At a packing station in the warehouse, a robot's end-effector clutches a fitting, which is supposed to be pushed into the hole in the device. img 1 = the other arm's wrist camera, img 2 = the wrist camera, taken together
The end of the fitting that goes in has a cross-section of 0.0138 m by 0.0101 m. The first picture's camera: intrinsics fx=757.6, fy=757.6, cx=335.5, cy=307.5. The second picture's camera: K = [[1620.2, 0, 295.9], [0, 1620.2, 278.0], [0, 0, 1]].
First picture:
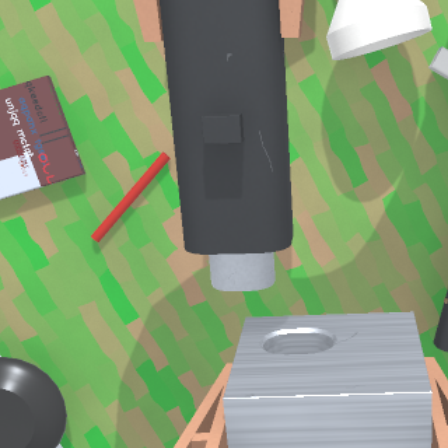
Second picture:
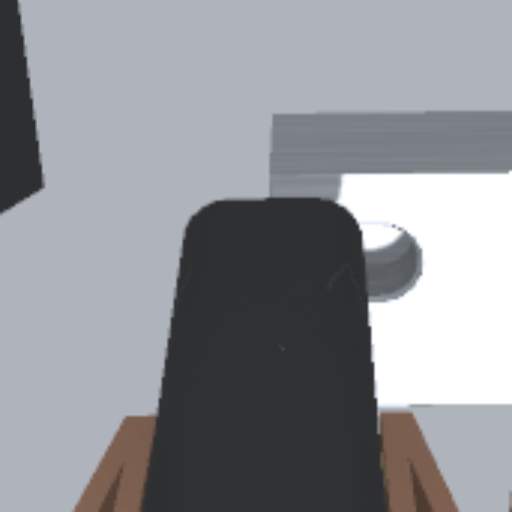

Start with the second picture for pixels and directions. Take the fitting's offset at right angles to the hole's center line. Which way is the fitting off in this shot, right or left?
It's off to the left.

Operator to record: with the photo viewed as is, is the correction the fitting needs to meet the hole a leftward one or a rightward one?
Rightward

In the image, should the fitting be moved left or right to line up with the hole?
Right

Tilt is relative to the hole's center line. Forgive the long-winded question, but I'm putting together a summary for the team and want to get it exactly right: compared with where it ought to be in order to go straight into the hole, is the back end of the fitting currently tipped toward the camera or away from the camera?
Toward

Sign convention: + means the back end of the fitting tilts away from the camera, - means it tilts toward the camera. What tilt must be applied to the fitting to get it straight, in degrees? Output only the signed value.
+2.5

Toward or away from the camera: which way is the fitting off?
Toward the camera
